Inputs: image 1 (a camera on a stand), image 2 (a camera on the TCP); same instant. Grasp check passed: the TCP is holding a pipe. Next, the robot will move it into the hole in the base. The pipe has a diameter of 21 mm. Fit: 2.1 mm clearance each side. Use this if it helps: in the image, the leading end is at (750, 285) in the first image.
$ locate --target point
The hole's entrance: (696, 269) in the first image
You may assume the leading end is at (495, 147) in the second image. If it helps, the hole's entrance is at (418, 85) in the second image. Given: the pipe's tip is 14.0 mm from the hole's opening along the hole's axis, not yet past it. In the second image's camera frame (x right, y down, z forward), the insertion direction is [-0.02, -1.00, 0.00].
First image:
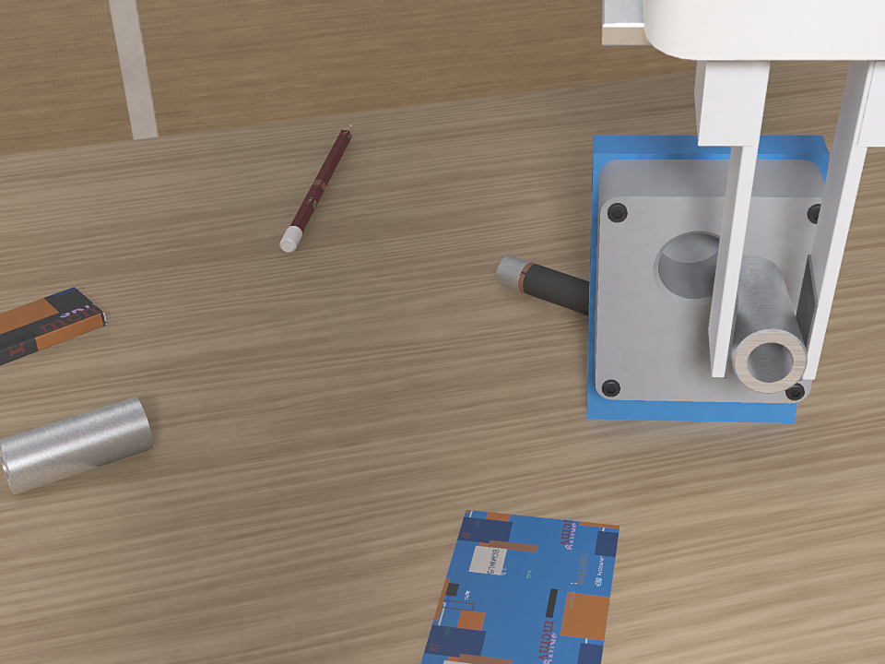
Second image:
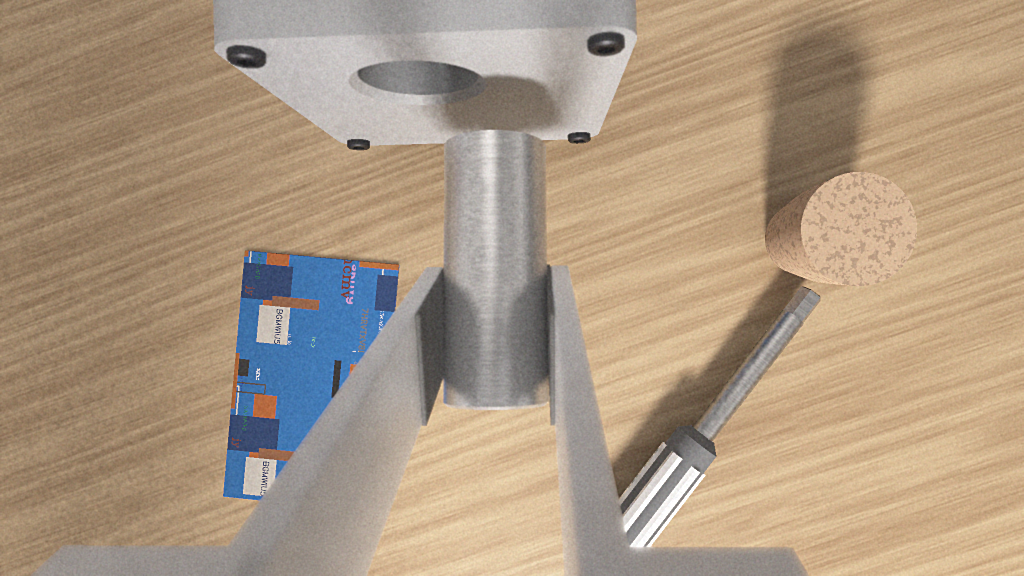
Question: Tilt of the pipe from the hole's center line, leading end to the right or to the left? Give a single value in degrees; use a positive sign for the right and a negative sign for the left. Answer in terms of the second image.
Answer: 1
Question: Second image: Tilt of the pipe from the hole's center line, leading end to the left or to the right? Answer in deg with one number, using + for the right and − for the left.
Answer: 1
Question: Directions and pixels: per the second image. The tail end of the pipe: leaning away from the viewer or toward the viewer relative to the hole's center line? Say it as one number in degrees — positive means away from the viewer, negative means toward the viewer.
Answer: -5
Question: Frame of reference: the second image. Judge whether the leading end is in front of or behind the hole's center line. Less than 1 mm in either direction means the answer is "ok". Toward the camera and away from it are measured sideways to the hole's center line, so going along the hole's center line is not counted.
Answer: In front
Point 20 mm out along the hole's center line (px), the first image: (701, 299)
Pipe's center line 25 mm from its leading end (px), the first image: (759, 320)
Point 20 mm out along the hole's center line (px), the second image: (421, 180)
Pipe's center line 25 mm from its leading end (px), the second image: (495, 267)
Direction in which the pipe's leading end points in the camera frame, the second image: [-0.01, -1.00, 0.09]
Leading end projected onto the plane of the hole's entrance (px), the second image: (493, 79)
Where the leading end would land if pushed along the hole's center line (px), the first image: (745, 264)
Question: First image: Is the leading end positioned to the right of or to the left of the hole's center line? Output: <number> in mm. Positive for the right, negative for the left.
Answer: 15.9
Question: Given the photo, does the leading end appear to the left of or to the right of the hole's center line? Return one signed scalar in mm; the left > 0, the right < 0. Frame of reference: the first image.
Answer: -15.9
